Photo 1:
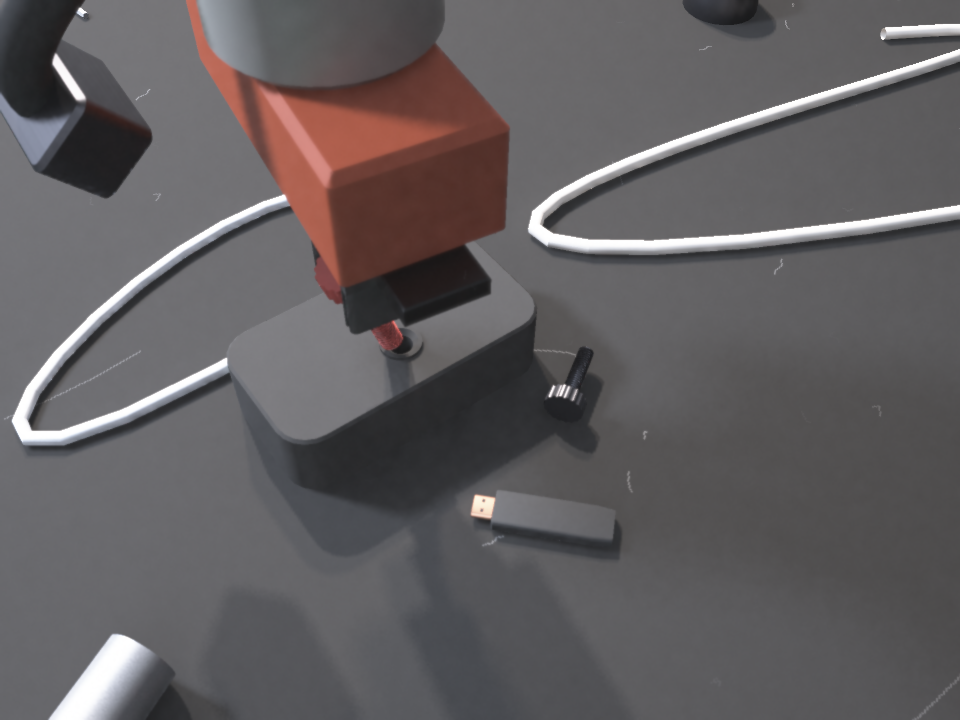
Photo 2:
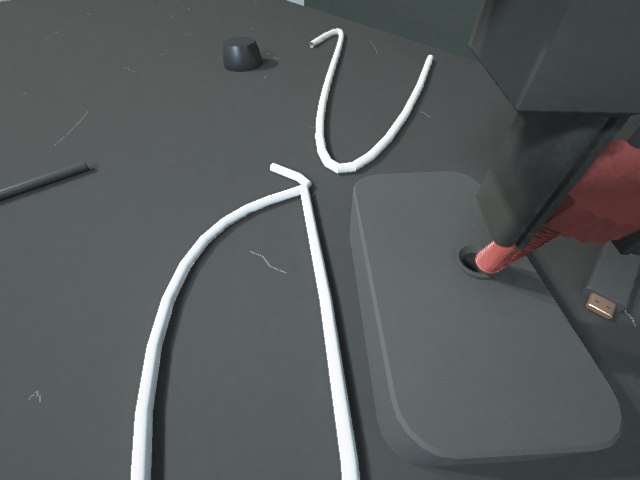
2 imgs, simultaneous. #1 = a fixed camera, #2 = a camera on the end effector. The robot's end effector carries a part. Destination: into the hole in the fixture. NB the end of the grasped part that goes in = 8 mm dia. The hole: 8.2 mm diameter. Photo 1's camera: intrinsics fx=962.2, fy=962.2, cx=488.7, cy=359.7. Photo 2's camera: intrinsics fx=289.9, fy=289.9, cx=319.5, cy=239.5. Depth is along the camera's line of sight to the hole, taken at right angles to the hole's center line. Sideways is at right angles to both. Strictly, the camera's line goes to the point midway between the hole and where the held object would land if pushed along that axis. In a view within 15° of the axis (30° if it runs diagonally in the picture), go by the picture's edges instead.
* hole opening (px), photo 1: (400, 341)
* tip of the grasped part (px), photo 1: (391, 340)
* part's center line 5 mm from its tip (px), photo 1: (386, 332)
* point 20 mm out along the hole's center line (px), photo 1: (397, 301)
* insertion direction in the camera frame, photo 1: [-0.02, 0.63, 0.77]
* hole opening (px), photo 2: (477, 259)
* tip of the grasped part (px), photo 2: (488, 261)
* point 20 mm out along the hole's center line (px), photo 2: (505, 215)
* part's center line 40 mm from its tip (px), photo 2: (593, 189)
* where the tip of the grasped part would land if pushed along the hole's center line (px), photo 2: (483, 268)
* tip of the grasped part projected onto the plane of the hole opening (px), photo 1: (392, 347)

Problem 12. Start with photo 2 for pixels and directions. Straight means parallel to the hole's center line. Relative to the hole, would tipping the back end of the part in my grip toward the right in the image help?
No

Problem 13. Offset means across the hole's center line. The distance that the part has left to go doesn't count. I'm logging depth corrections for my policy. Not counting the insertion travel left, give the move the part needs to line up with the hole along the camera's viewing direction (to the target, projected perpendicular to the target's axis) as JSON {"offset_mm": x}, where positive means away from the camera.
{"offset_mm": 2.3}

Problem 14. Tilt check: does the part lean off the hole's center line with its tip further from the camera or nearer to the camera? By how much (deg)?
further, 13°

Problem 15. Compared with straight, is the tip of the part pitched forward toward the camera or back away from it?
The tip is pitched back away from the camera.

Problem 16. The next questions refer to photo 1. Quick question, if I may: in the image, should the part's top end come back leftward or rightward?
It should come back 15° rightward.

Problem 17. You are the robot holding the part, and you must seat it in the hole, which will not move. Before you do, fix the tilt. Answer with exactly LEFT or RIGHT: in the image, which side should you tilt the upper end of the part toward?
RIGHT

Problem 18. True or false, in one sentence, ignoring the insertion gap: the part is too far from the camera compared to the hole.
False, it is not too far from the camera.

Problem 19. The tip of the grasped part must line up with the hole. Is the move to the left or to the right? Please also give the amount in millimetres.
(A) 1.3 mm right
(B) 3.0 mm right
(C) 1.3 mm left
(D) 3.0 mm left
B

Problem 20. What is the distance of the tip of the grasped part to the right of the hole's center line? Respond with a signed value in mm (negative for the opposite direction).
-3.0

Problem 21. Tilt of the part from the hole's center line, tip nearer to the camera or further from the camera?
further
